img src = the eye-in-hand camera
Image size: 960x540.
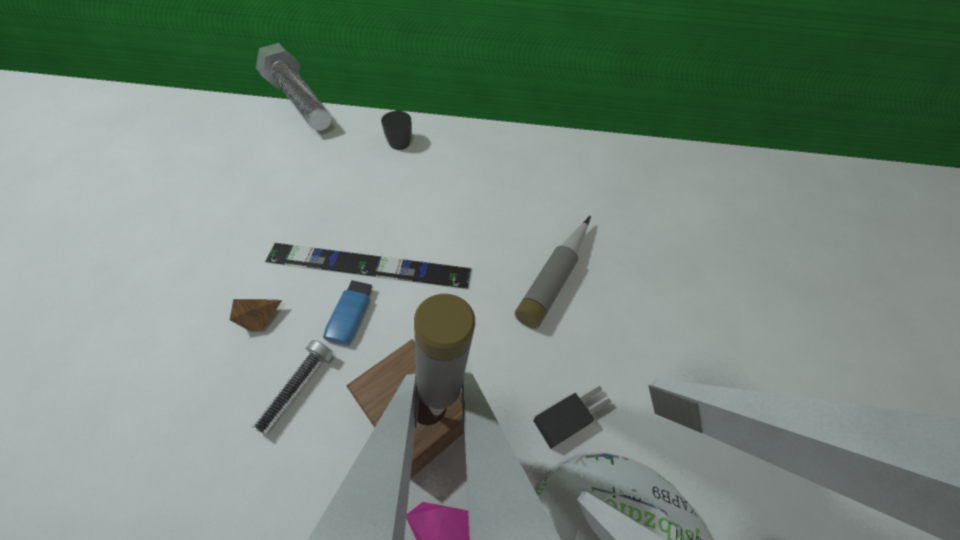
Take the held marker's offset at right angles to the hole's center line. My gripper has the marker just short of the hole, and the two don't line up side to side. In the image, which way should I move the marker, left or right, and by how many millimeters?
Left, 3 mm

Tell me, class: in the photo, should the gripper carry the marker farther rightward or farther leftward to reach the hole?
It should carry it farther leftward.

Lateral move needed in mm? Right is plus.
-3 mm

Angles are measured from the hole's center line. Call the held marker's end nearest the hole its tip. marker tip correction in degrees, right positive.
4

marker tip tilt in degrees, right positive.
-4

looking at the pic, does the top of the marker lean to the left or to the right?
right

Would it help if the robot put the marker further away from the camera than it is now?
Yes

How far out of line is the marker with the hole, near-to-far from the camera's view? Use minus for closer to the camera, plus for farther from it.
-6 mm

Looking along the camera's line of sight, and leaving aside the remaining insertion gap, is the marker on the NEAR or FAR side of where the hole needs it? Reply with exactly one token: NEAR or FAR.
NEAR
